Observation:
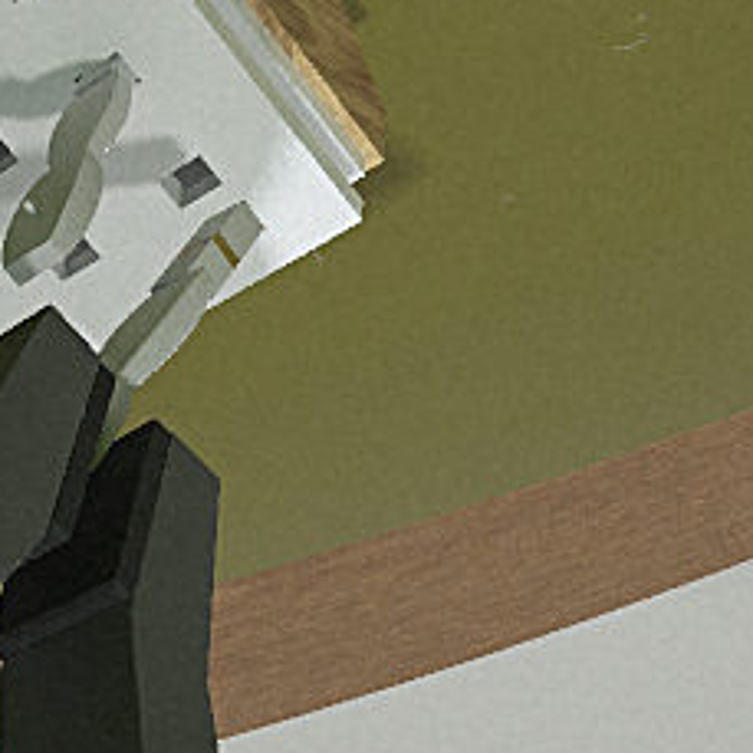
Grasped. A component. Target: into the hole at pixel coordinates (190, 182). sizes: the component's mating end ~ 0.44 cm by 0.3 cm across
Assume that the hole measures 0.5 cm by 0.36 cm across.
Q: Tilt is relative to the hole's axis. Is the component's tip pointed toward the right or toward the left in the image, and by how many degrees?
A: Toward the right, 15°

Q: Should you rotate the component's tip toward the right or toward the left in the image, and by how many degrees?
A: Toward the left, 15°

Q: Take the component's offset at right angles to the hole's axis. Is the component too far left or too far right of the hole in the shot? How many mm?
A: Right, 4.7 mm

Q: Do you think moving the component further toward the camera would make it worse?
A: Yes
